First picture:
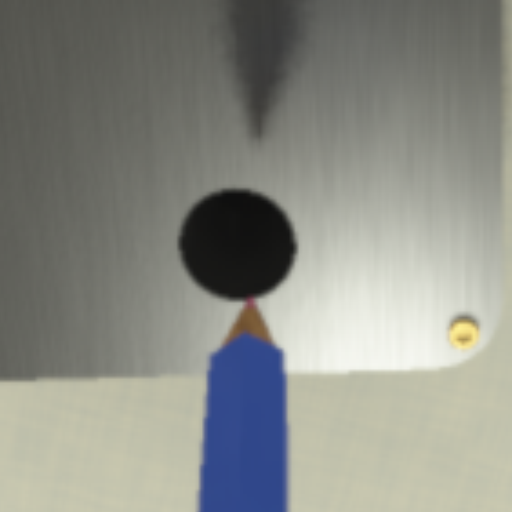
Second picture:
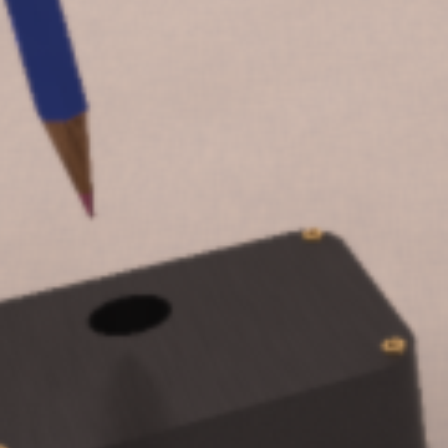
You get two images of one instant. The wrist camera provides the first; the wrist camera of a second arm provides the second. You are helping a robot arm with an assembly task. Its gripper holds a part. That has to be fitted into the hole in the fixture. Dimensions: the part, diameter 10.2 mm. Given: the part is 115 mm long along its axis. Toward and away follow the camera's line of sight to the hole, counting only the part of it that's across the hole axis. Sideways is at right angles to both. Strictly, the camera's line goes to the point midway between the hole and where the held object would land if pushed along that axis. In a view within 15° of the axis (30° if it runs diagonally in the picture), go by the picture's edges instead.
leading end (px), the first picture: (250, 301)
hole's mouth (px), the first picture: (237, 245)
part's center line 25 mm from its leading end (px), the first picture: (248, 378)
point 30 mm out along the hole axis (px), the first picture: (219, 331)
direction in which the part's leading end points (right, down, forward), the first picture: [0.00, -0.51, 0.86]
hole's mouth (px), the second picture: (130, 314)
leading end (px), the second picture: (91, 216)
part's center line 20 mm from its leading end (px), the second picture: (66, 125)
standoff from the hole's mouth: 24 mm
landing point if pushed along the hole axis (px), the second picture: (113, 322)
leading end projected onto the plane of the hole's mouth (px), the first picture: (262, 233)

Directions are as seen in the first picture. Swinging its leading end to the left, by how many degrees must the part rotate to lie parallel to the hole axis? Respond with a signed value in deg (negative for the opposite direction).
-3

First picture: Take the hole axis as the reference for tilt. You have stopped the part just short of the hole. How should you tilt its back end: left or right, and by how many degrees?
Left, 3°

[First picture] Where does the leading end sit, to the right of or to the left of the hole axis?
right

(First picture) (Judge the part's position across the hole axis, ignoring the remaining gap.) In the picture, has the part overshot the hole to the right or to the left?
It has overshot to the right.

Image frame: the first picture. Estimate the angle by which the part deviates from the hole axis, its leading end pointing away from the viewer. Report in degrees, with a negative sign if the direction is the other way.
2

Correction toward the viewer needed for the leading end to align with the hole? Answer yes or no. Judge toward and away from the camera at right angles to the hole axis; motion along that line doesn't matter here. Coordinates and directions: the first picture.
no

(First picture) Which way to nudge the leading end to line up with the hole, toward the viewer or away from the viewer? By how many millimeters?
2 mm away

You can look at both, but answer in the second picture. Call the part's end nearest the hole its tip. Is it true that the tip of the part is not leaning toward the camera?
Yes

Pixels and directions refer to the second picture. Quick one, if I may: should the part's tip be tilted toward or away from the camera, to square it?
Toward
